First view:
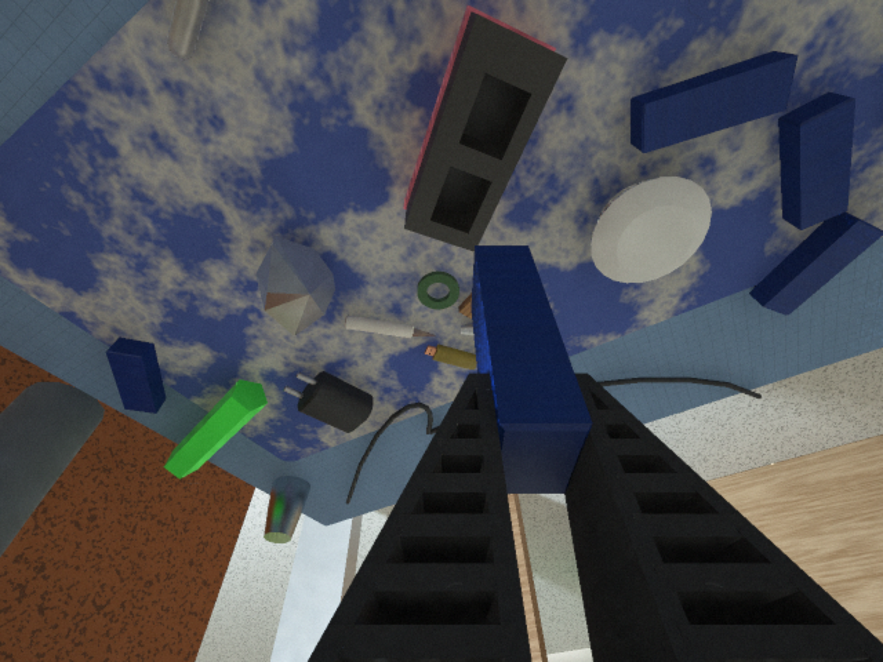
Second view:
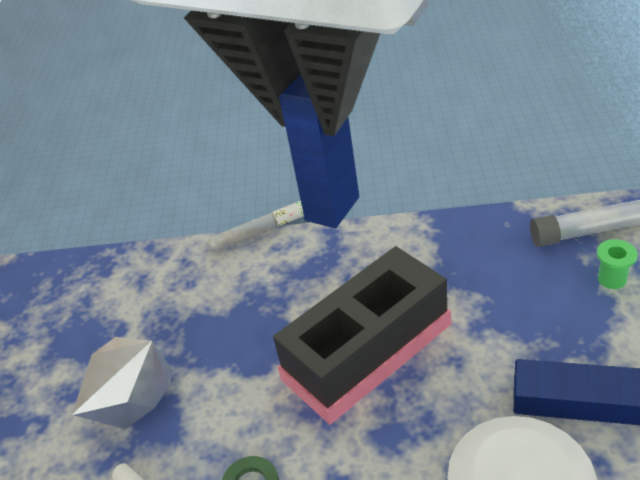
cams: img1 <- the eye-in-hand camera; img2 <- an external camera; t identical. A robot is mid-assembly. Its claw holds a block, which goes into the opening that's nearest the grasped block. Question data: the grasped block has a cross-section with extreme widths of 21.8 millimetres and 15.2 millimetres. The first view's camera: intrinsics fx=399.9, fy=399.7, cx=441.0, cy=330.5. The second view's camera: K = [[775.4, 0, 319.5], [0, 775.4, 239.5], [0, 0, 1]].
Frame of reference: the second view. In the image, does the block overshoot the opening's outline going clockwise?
No.

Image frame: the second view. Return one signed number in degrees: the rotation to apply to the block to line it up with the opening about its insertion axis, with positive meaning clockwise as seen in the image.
21

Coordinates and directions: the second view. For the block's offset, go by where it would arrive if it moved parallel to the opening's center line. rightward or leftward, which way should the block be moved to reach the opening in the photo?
leftward

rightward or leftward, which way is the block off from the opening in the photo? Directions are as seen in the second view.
rightward

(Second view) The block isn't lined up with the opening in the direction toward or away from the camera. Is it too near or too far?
Too far
